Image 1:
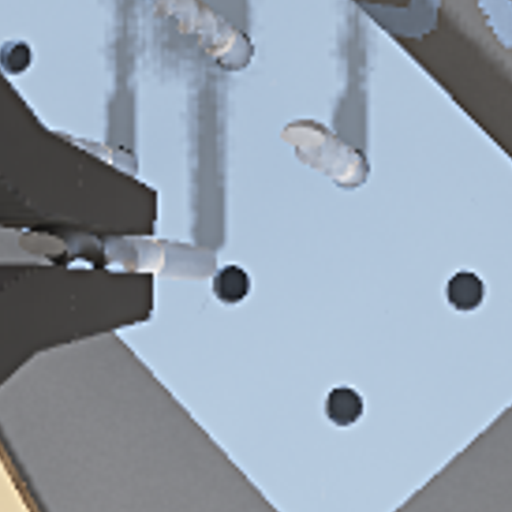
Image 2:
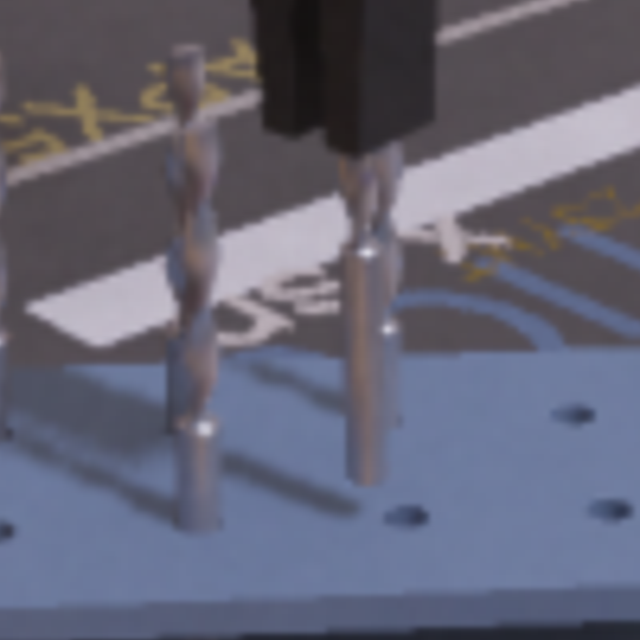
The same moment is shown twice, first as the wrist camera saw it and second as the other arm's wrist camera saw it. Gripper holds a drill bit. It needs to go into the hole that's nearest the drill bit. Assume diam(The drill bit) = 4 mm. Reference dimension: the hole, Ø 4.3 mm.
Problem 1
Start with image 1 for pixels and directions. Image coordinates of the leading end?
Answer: [201, 263]

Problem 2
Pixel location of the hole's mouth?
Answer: [230, 283]

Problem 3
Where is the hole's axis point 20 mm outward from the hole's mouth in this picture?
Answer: [193, 287]

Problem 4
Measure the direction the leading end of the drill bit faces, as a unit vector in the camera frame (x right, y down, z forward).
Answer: [0.33, 0.00, 0.94]

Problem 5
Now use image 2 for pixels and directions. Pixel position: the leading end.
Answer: [367, 478]

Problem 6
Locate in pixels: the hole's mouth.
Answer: [404, 515]

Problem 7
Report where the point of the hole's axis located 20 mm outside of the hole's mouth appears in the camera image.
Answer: [407, 316]

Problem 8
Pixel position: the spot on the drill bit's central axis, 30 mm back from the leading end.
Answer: [357, 175]

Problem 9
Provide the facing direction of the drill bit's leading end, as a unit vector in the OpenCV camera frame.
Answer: [0.04, 0.98, 0.22]

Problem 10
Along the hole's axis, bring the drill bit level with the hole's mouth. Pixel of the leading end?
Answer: [367, 518]

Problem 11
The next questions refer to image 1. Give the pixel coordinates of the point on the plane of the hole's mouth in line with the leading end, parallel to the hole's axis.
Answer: [208, 263]

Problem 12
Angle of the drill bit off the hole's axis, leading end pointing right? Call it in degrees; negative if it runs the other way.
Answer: +2

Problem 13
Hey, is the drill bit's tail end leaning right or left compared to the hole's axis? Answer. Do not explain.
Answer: left

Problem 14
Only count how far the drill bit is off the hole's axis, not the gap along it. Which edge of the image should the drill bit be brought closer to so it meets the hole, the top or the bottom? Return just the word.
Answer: bottom

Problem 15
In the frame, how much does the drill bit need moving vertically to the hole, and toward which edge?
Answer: 2.3 mm, toward the bottom edge

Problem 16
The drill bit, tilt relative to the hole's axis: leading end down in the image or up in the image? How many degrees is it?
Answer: down, 2°

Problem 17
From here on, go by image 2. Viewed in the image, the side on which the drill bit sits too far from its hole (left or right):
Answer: Left

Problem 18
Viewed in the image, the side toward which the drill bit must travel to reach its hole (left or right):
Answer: Right
